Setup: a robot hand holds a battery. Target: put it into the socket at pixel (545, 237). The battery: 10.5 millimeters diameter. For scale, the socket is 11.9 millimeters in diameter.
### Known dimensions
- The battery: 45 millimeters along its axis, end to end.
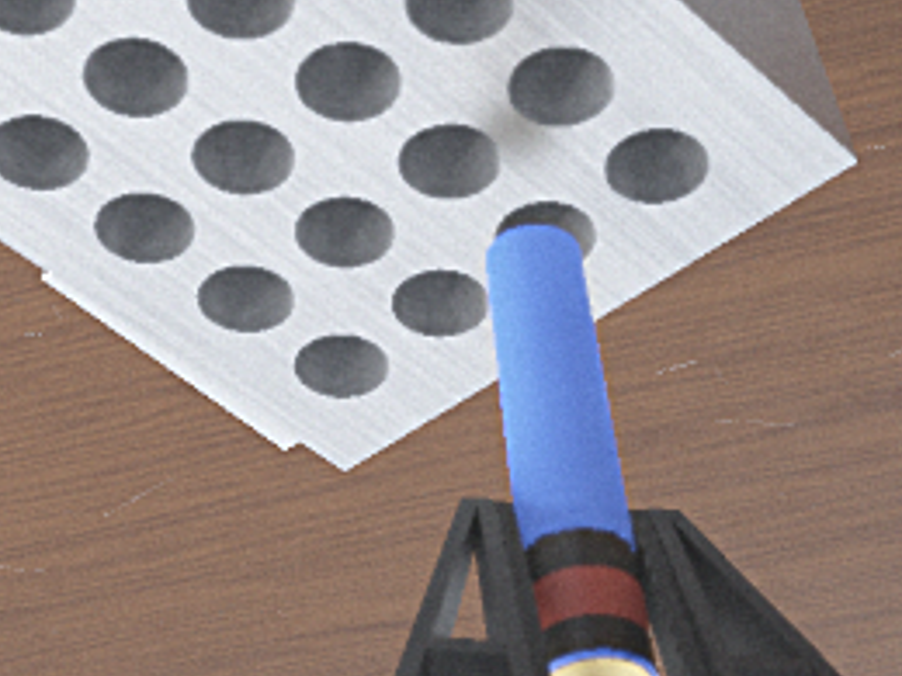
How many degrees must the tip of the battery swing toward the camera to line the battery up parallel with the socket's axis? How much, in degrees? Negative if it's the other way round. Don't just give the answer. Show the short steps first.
Tip at x=532, y=255
30 mm back along its center line: x=573, y=526
If it were straight, that would be at x=564, y=522
The difference has a component of 5.1 px away from the camera
At about 6.72 px/mm, that's 5.1 / 6.72 = 0.8 mm
Its back end leans asin(0.8 / 30) = 2° that way, so its tip points toward the camera
=> -2
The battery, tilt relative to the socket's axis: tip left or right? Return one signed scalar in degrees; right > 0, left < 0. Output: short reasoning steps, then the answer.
Tip at x=532, y=255
30 mm back along its center line: x=573, y=526
If it were straight, that would be at x=564, y=522
The difference has a component of 7.8 px right
At about 10.85 px/mm, that's 7.8 / 10.85 = 0.7 mm
Its back end leans asin(0.7 / 30) = 1° that way, so its tip points left
=> -1
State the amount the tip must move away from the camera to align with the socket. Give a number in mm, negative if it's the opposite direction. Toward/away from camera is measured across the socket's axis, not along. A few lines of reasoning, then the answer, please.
Tip at x=532, y=255, socket at x=545, y=237
Gap along the axis ≈ 8.9 mm
Pushed straight in, it lands at x=524, y=190
Its miss has a component of 48.4 px toward the camera
Scale that way ≈ 6.16 px/mm
Offset = 48.4 / 6.16 = 7.9 mm
=> +7.9
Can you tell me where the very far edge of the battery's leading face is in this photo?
x=536, y=285
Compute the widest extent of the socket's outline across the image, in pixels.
102 px
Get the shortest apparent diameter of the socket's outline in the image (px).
71 px
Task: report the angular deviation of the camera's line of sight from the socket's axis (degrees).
49°
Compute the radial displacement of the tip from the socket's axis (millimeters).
8.0 mm
